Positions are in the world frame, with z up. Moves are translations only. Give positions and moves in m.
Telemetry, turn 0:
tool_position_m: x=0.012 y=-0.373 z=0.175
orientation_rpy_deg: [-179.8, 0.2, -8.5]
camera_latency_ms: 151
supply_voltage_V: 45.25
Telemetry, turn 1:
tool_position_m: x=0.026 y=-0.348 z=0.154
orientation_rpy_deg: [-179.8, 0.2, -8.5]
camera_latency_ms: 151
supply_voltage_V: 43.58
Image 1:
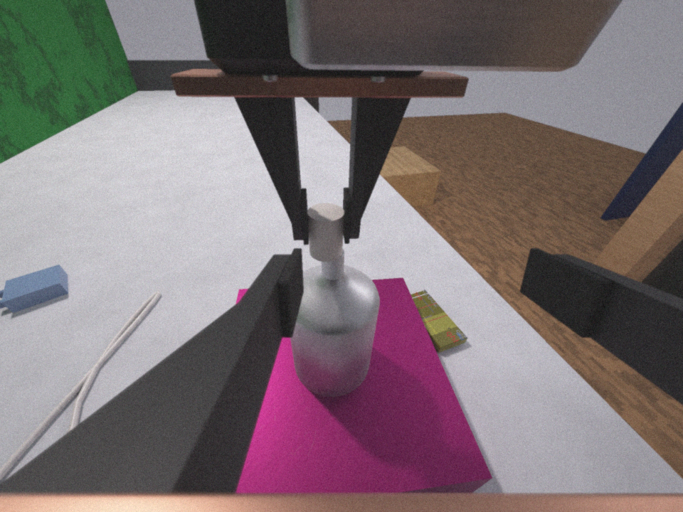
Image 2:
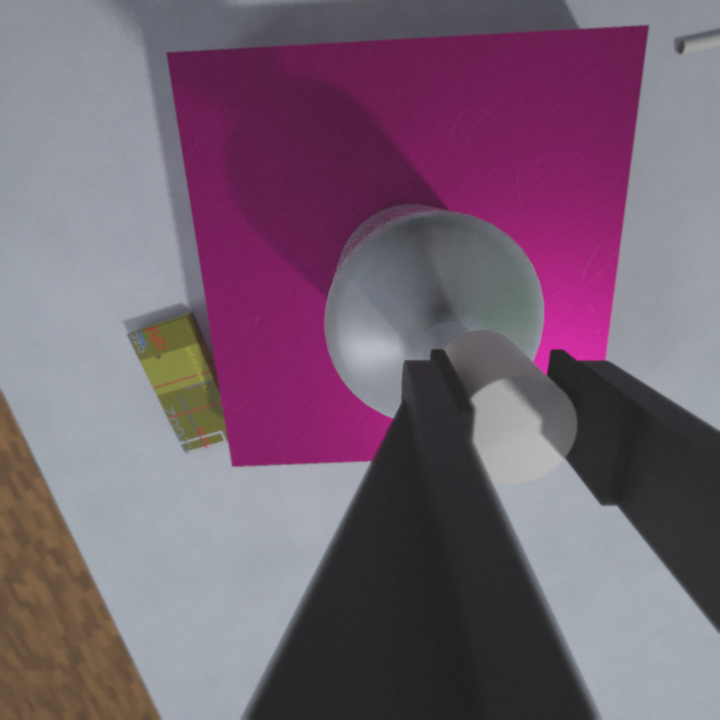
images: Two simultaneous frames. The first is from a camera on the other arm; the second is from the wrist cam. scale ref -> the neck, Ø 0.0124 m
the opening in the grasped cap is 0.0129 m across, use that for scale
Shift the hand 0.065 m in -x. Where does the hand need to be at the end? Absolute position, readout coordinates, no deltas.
x=-0.039 y=-0.348 z=0.154
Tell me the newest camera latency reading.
151 ms
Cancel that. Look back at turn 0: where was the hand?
x=0.012 y=-0.373 z=0.175
